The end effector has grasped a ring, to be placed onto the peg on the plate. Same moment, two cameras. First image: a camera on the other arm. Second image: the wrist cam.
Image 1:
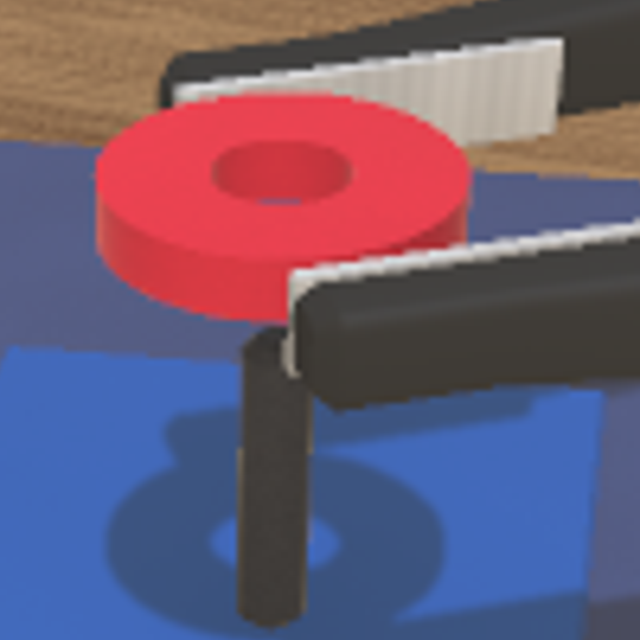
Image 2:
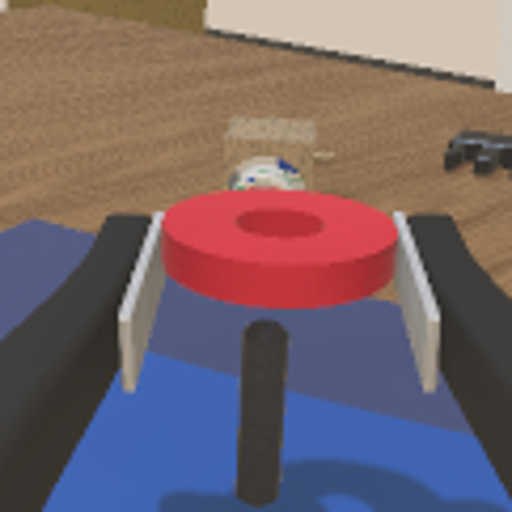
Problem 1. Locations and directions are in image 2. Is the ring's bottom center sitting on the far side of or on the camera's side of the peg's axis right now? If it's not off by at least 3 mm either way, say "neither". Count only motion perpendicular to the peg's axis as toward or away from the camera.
neither

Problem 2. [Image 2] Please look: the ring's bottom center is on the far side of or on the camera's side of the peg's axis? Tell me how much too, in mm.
0.3 mm to the camera's side

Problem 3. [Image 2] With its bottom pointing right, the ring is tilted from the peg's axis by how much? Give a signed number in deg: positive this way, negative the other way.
0
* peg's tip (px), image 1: [278, 339]
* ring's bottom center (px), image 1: [280, 234]
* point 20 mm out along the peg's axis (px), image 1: [283, 150]
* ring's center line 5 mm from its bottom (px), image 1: [281, 186]
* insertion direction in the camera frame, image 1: [0.03, 0.80, 0.60]
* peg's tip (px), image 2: [266, 325]
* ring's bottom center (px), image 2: [278, 263]
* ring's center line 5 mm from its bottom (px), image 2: [279, 232]
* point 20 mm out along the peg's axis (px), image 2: [272, 204]
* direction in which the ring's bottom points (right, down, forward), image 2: [-0.05, 0.99, 0.15]
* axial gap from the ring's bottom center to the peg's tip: 10.7 mm
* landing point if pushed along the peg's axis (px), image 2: [274, 327]
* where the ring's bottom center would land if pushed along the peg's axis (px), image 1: [277, 332]
